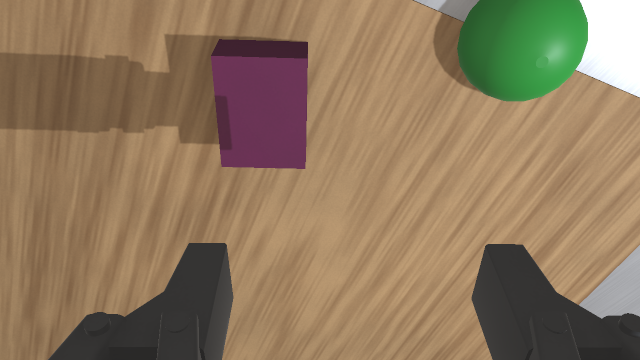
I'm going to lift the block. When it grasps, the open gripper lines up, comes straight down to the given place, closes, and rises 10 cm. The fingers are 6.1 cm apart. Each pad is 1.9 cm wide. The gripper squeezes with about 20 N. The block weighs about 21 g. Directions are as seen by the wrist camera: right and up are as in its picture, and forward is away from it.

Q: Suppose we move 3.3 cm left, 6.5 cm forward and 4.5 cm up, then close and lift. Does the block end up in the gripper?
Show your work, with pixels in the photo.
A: Open fingertips: (175, 121) and (336, 122)
Their height above the table: 0.8 cm
Way in: clear.
The fingers overlap it by 0.9 cm from their tips.
Width at the pads: 3.1 cm
Once gripped, the pads press on it head-on.
Weight: about 21 g
Center of mass: (263, 106), 0.7 cm horizontally from the middle of where it's gripped
The pads can hold that.
Answer: Yes.

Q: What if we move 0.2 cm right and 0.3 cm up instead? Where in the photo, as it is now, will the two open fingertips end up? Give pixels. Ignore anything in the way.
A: (237, 258) and (485, 259)

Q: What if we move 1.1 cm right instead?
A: (273, 272) and (520, 273)

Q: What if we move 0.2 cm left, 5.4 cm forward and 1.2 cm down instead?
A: (251, 277) and (423, 277)

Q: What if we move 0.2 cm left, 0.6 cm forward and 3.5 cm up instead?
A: (227, 132) and (462, 133)

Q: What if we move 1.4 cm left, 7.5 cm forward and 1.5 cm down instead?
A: (229, 275) and (382, 275)

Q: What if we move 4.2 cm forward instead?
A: (253, 248) and (436, 249)

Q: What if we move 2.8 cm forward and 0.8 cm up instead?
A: (247, 228) and (447, 229)
